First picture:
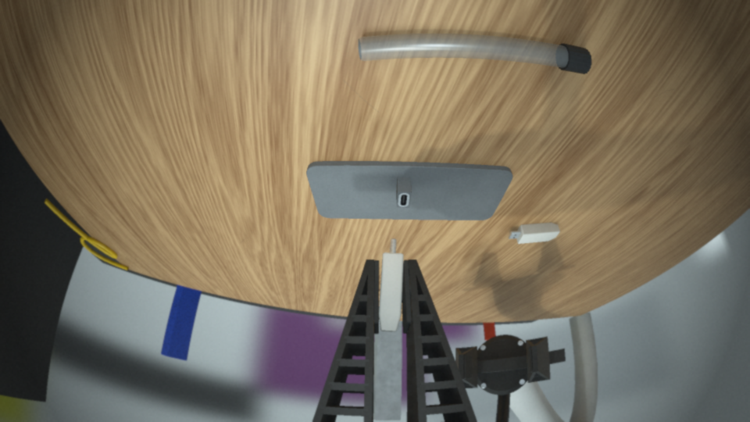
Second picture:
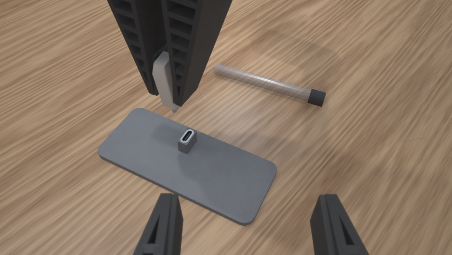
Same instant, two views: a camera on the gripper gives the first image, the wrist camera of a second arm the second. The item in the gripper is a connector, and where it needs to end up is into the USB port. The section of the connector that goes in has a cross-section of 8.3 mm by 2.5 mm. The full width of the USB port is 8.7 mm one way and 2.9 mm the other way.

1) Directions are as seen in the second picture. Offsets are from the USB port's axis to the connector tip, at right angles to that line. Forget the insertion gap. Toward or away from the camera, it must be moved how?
Toward the camera
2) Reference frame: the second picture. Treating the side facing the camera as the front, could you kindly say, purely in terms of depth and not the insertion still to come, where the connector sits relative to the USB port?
Behind it
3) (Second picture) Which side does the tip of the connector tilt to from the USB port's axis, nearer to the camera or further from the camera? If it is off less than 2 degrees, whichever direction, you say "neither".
further
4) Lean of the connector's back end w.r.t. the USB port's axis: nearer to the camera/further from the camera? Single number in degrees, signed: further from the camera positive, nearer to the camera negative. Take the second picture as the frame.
-5.1
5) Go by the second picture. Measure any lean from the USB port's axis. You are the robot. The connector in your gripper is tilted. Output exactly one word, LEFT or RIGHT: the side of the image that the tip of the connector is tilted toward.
RIGHT
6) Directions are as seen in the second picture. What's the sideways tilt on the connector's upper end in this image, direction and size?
Left, 6.3°
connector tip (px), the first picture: (393, 241)
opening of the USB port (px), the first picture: (403, 200)
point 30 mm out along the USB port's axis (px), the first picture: (405, 257)
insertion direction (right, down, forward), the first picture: [0.03, -0.82, 0.57]
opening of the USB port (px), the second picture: (187, 136)
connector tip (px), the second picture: (177, 107)
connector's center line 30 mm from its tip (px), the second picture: (166, 70)
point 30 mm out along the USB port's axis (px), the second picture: (184, 100)
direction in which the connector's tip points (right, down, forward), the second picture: [0.06, 0.56, 0.83]
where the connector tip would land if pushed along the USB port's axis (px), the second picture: (179, 133)
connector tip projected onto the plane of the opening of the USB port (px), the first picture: (393, 200)
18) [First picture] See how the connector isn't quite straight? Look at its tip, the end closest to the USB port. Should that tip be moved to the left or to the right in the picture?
Left
